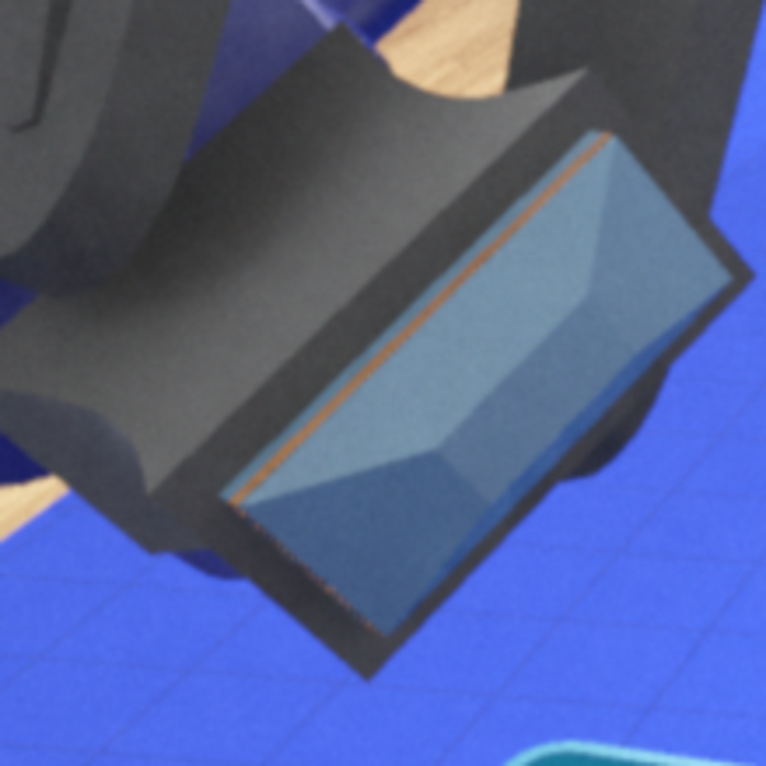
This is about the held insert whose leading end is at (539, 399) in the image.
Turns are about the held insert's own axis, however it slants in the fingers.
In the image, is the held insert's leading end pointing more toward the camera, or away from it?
Toward
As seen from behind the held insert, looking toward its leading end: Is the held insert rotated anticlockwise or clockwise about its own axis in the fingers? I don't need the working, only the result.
Anticlockwise
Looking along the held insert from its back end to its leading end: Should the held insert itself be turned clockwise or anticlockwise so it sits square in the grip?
Clockwise
